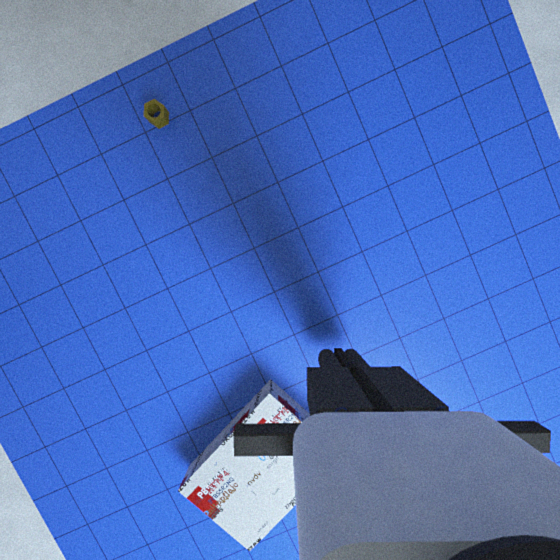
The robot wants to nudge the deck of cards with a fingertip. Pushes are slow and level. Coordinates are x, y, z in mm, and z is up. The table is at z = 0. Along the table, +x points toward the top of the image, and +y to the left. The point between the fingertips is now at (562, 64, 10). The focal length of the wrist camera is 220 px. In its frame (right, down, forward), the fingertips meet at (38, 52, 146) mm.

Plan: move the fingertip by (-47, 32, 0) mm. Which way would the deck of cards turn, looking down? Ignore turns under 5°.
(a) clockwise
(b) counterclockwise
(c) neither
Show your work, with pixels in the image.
The push goes from (337, 357) to (289, 425).
In the image, it goes mostly down.
The center of mass is at (260, 462).
The push's line passes through the center of mass.
Pushing down, through the center of mass, slides it with almost no turn.
Answer: c

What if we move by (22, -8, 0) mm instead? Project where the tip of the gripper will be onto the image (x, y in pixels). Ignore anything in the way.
(349, 325)

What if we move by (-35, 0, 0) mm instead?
(336, 408)

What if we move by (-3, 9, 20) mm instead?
(330, 377)
